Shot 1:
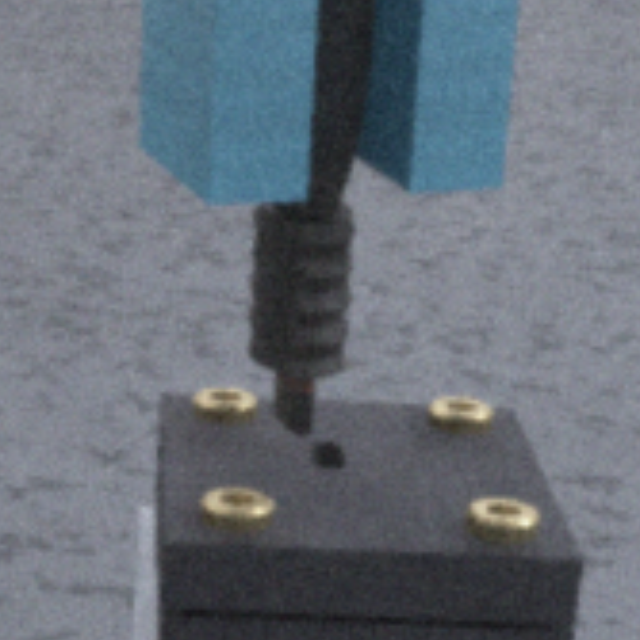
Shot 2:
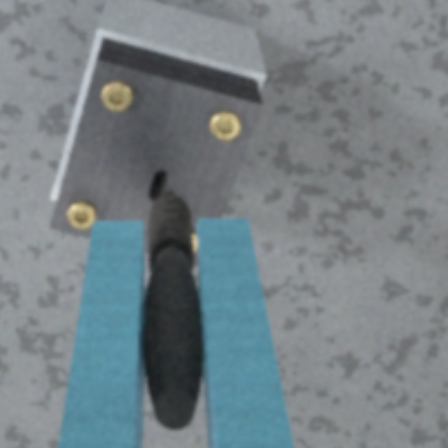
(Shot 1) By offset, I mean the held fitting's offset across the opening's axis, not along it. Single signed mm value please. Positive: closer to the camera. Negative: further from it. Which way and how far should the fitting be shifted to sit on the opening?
1.4
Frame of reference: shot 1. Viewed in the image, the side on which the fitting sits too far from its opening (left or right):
Left
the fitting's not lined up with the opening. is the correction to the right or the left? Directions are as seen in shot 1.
to the right
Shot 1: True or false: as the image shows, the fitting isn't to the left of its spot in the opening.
False
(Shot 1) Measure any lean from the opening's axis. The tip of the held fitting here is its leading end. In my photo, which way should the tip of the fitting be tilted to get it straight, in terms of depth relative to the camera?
Toward the camera
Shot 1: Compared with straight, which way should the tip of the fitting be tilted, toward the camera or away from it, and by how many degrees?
Toward the camera, 3°
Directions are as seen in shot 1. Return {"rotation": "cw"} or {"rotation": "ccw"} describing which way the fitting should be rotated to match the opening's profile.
{"rotation": "cw"}
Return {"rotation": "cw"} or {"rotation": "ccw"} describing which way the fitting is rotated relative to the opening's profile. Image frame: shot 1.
{"rotation": "ccw"}
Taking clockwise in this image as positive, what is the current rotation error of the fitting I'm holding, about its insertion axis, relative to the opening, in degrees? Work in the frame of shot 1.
-17°
